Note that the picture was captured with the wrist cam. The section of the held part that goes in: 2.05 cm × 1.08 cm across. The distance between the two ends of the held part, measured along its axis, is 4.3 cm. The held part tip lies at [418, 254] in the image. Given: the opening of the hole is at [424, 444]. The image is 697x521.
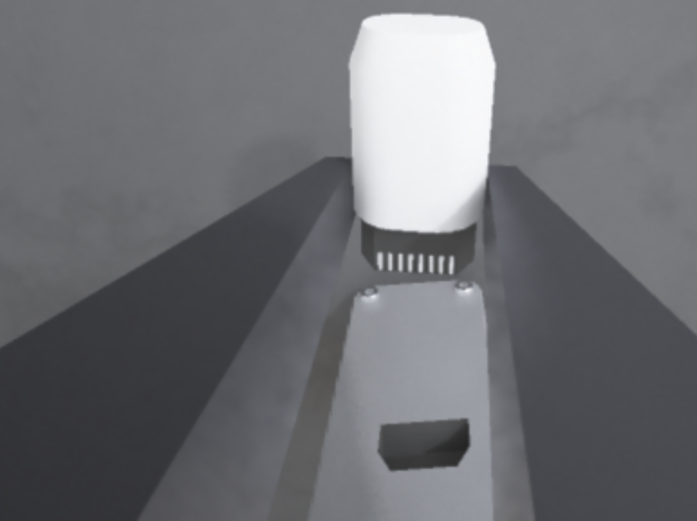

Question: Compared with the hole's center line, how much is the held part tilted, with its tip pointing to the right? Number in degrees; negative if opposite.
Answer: -5
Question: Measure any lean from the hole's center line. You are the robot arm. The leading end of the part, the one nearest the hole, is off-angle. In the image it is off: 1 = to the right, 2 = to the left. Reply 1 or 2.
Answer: 2
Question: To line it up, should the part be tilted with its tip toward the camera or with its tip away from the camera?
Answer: Tilt it 3° with its tip toward the camera.
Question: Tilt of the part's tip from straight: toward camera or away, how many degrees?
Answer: Away, 3°
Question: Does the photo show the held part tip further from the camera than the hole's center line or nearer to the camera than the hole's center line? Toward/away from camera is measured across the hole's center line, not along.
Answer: nearer
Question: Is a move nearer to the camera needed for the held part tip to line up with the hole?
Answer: no
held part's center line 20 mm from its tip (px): [420, 156]
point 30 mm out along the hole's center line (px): [413, 337]
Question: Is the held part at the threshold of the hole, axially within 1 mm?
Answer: no
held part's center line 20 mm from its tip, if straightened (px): [408, 154]
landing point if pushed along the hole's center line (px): [437, 462]
